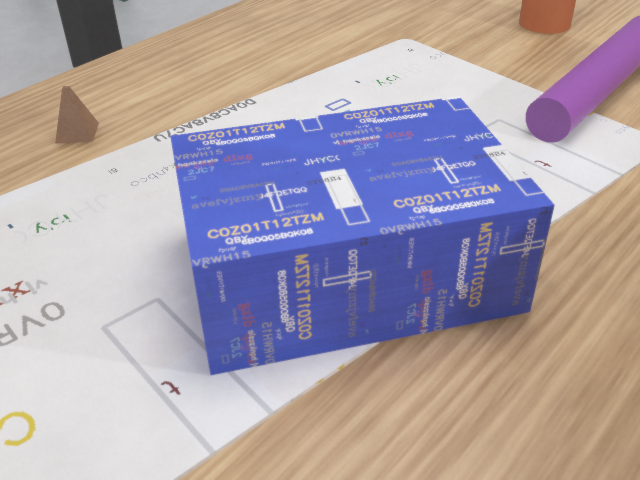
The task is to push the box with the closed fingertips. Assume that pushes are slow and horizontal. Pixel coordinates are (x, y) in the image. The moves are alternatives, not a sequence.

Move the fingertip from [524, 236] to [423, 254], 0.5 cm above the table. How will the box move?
It slides along with almost no turn.

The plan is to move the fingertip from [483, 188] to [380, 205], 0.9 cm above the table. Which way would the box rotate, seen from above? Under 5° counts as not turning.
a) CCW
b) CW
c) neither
a
